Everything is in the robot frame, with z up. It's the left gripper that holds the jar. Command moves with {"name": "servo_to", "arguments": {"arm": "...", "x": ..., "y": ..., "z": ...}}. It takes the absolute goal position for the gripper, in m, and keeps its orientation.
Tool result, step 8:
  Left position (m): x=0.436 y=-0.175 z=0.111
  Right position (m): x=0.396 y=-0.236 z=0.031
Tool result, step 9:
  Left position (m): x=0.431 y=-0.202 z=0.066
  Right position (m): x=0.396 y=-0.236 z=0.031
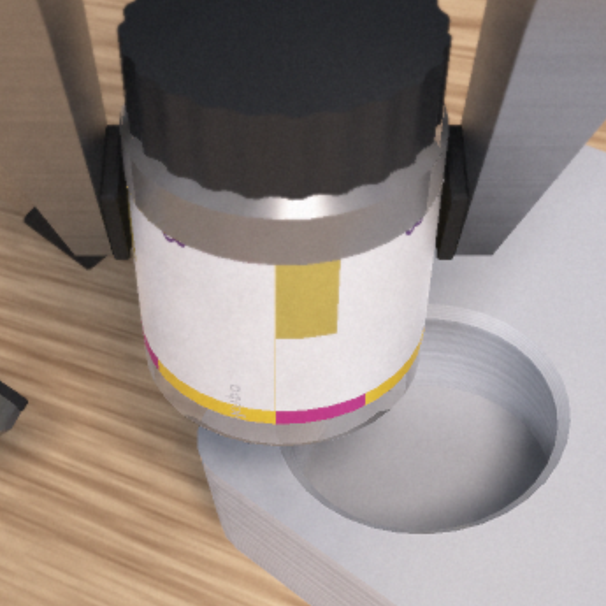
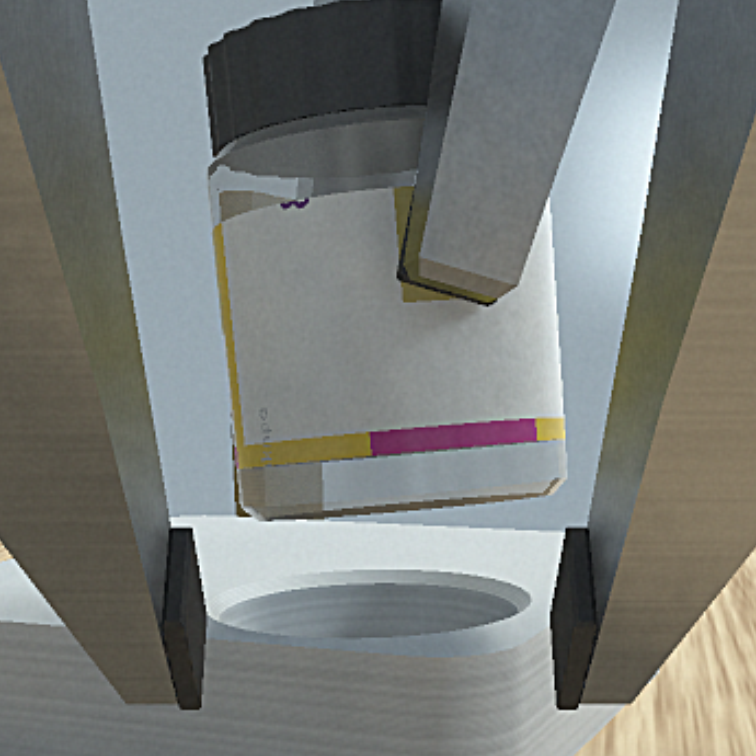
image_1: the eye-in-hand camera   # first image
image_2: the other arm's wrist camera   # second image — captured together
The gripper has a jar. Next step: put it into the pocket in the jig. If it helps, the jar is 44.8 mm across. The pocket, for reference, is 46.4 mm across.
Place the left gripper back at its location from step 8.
{"name": "servo_to", "arguments": {"arm": "left", "x": 0.436, "y": -0.175, "z": 0.111}}

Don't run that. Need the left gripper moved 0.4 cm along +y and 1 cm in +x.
{"name": "servo_to", "arguments": {"arm": "left", "x": 0.441, "y": -0.198, "z": 0.066}}
